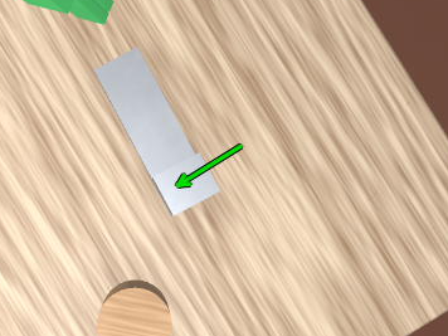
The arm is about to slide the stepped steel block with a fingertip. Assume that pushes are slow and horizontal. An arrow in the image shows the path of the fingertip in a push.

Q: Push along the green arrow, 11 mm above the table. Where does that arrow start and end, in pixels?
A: From [240, 146] to [178, 185]

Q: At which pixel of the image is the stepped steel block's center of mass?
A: [164, 149]

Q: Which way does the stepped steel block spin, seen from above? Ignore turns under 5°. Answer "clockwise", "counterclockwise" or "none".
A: clockwise
